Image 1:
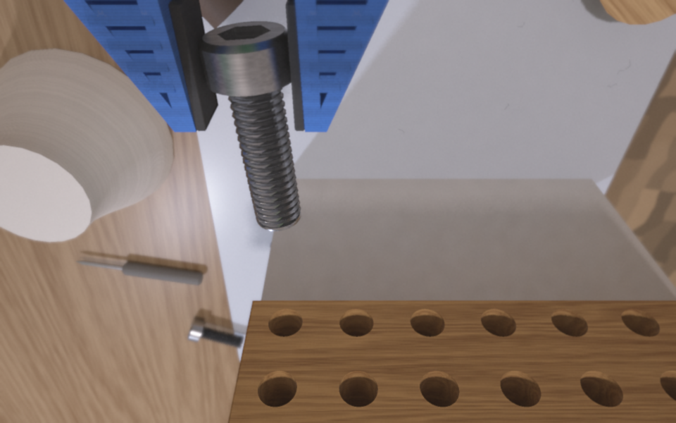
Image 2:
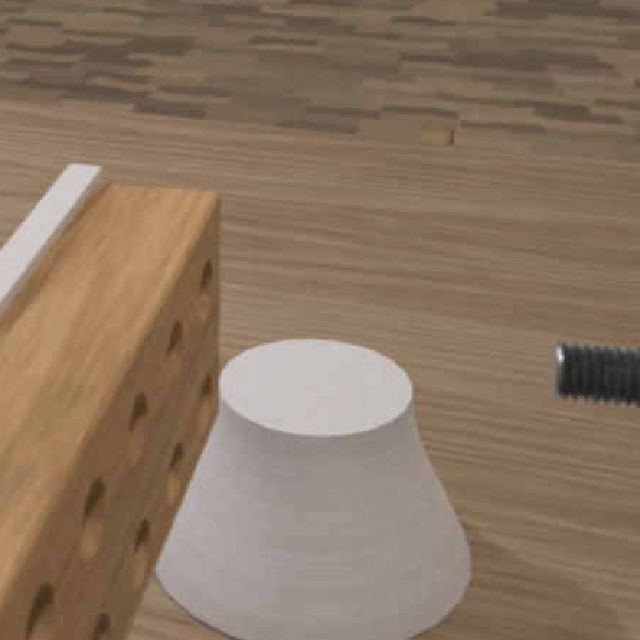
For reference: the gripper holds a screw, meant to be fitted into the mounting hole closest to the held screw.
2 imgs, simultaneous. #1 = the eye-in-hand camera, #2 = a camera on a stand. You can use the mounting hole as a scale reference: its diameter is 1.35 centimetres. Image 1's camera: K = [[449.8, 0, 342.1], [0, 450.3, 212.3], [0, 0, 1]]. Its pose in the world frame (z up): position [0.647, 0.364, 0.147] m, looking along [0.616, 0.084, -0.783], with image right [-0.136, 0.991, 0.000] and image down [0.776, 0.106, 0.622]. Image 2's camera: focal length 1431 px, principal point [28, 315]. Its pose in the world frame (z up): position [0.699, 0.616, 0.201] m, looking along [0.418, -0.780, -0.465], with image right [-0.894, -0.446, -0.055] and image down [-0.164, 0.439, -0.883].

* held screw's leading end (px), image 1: [279, 217]
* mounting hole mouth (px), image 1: [277, 388]
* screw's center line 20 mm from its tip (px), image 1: [266, 150]
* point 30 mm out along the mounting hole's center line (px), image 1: [268, 334]
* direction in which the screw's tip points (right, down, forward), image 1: [0.06, 0.79, 0.61]
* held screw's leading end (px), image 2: [553, 370]
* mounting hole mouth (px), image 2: [205, 290]
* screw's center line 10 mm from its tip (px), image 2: [608, 375]
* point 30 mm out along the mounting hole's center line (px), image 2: [349, 304]
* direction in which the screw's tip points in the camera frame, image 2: [-0.97, -0.09, 0.25]
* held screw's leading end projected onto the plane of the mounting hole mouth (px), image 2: [199, 331]
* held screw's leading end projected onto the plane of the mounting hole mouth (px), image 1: [296, 370]

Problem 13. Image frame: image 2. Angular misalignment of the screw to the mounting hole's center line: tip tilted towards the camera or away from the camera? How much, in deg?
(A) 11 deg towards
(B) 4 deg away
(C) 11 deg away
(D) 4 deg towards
D

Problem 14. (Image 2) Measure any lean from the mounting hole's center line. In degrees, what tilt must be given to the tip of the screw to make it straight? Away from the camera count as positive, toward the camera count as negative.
+4°

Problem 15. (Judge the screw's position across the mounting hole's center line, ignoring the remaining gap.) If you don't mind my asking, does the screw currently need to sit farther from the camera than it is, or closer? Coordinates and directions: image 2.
farther

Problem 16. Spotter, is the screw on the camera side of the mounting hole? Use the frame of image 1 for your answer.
No
